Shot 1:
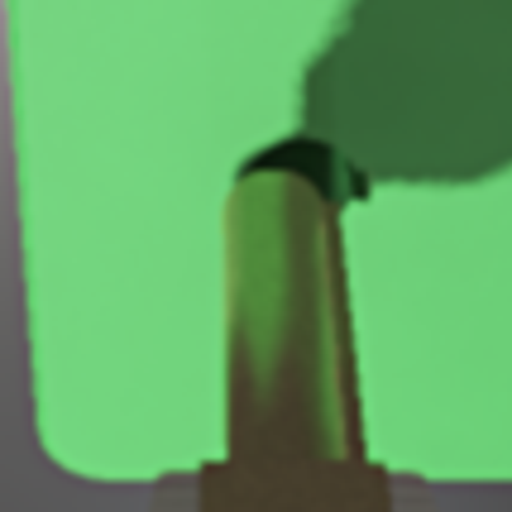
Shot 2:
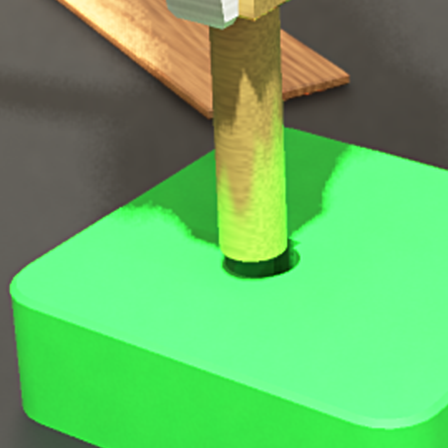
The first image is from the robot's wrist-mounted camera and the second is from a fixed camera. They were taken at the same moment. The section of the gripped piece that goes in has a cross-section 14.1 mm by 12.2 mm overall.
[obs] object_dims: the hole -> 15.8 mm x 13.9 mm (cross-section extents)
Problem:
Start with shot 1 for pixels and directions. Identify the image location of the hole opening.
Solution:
(300, 184)
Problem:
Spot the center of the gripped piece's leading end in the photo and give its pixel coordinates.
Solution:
(272, 213)
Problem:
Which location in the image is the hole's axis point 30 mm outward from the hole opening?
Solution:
(315, 347)
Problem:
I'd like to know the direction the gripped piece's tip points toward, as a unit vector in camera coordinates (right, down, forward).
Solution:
[-0.01, -0.68, 0.73]
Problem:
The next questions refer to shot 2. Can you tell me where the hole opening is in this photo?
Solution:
(262, 259)
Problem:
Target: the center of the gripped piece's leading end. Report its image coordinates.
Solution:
(253, 244)
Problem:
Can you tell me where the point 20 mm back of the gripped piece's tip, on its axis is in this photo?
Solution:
(249, 145)
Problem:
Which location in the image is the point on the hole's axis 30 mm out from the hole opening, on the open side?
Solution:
(257, 111)
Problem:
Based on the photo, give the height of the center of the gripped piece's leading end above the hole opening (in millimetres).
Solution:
4.9
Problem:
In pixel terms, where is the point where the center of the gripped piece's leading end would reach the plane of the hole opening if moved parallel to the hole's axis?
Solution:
(254, 268)
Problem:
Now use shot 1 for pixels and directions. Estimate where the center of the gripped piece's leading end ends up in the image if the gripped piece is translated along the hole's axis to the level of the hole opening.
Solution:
(270, 189)
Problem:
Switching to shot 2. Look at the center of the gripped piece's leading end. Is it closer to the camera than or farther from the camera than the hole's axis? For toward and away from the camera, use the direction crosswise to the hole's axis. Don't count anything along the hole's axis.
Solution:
Closer
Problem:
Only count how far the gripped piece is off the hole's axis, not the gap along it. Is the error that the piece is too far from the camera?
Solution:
No
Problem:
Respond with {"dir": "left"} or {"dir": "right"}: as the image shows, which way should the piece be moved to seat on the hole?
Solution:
{"dir": "right"}
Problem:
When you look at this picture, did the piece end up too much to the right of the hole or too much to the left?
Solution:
left
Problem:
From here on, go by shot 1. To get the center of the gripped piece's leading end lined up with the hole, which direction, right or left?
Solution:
Right
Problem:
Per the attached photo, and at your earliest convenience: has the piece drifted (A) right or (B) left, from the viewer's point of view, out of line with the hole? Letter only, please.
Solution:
B
